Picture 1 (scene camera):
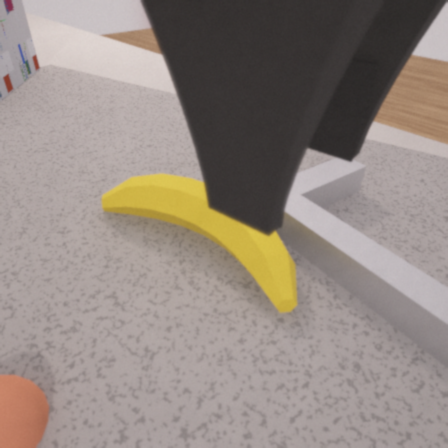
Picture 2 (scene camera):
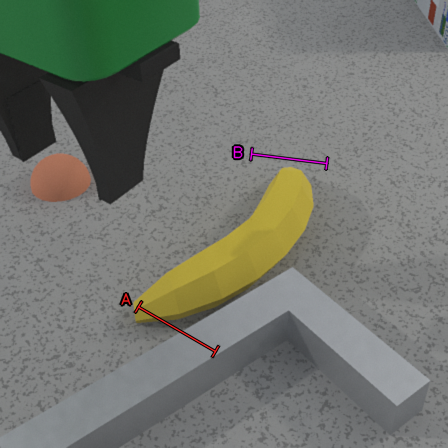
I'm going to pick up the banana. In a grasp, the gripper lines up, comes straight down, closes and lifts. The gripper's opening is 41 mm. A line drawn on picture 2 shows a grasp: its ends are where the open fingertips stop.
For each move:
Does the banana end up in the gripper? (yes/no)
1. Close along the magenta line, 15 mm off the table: no
